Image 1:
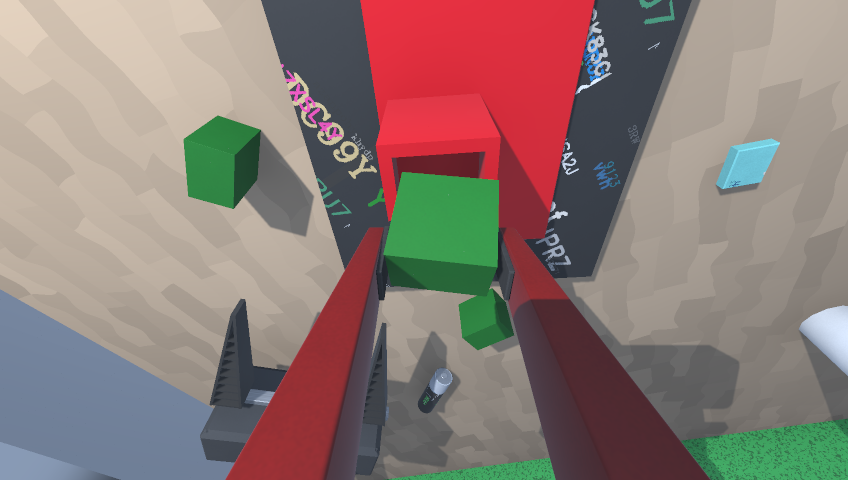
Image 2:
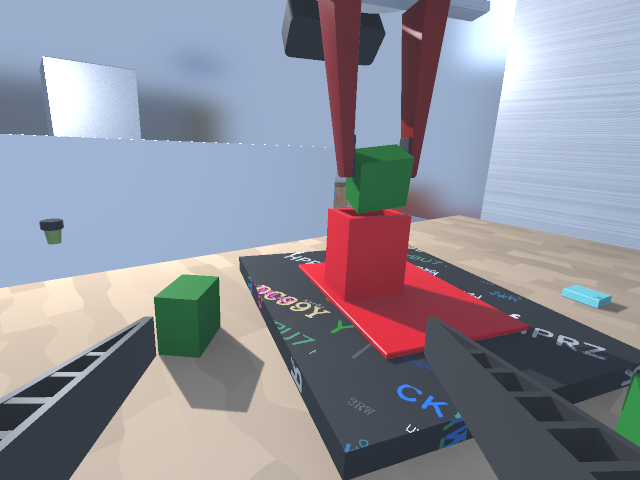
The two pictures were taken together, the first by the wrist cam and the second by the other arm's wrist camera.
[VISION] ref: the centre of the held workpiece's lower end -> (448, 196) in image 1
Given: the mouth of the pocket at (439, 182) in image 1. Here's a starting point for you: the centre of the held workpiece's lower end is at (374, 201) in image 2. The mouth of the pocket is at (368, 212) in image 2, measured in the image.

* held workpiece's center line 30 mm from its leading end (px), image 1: (439, 271)
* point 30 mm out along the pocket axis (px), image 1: (443, 232)
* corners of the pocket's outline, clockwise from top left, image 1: (391, 157), (485, 151), (482, 205), (399, 210)
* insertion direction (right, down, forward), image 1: [-0.01, -0.63, 0.77]
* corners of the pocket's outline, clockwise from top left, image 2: (337, 209), (381, 208), (400, 214), (353, 216)
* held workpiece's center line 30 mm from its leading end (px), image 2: (380, 156)
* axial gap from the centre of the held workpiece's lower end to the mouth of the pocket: 7 mm
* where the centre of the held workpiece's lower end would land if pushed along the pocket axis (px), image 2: (373, 212)
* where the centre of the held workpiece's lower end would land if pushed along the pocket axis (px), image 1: (447, 186)

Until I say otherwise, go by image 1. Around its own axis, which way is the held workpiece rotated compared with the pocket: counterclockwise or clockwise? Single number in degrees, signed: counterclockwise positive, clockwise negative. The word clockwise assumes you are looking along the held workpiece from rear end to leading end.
-4

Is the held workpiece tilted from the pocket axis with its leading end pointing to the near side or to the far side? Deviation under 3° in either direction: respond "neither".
near side

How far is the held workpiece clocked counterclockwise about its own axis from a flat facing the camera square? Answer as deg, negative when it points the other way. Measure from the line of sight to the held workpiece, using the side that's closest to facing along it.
2

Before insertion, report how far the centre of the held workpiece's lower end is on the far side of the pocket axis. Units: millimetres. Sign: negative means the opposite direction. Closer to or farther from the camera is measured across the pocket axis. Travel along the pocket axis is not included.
2

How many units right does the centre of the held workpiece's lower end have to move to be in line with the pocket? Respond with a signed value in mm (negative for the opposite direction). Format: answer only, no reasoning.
-3

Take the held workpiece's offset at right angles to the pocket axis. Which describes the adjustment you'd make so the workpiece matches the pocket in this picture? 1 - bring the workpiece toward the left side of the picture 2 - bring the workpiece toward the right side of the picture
1

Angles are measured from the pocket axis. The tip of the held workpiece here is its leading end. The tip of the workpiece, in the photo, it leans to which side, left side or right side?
right
